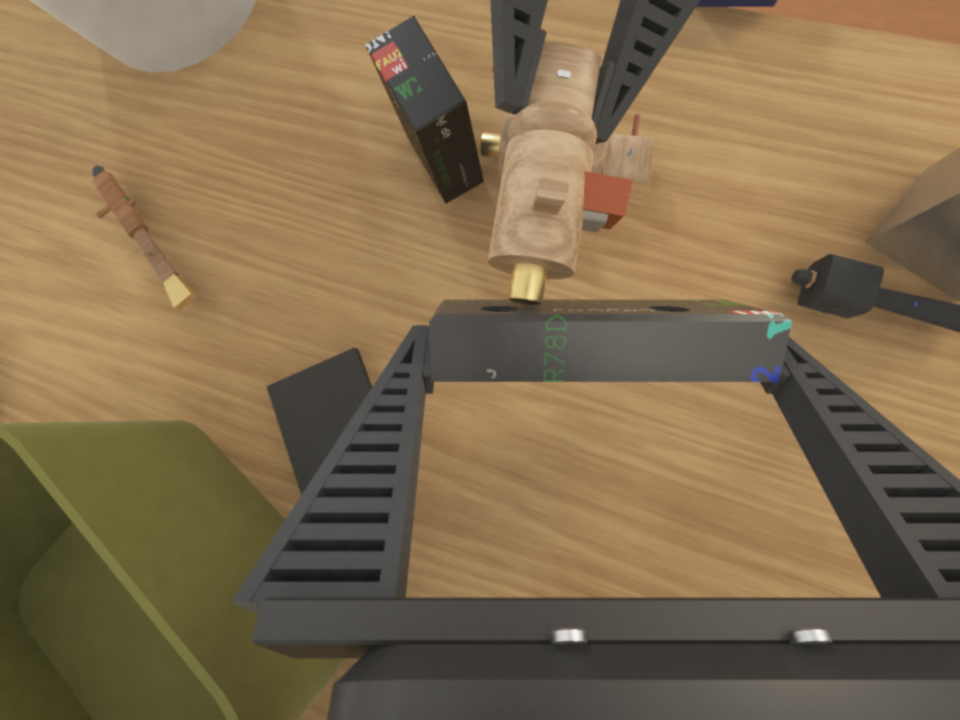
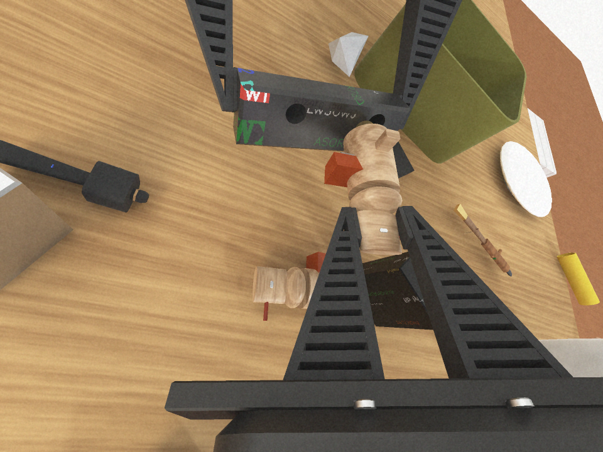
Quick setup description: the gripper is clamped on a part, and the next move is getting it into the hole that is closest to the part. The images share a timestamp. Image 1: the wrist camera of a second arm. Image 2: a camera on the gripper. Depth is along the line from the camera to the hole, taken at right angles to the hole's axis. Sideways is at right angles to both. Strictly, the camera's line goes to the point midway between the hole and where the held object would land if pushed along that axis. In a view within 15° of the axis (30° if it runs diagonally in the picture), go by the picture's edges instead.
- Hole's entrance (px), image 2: (376, 123)
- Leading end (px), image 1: (525, 301)
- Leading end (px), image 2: (364, 127)
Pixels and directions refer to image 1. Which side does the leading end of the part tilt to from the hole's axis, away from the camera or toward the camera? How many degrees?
Toward, 18°
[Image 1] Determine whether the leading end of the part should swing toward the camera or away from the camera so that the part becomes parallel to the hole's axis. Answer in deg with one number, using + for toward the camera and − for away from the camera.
-18
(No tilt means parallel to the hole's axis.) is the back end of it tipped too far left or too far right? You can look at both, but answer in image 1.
right
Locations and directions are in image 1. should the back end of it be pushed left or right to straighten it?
left
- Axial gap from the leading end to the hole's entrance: 1.5 mm
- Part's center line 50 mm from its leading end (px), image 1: (557, 105)
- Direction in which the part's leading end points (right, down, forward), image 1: [-0.16, 0.99, -0.02]
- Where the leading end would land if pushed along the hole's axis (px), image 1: (524, 307)
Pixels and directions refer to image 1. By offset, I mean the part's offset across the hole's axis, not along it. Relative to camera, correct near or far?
Near
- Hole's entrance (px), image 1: (499, 308)
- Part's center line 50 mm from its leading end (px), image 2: (377, 220)
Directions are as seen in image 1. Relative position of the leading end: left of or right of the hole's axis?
Right
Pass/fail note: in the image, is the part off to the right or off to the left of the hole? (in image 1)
Off to the right
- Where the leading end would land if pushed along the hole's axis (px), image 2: (363, 125)
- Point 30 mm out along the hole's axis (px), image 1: (501, 176)
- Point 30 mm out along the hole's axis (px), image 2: (405, 161)
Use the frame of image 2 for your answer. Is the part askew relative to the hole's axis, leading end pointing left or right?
Right
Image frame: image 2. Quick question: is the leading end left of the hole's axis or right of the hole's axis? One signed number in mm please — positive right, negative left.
-5.2
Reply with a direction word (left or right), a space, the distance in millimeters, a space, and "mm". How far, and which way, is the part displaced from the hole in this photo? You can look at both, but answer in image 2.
left 5.2 mm
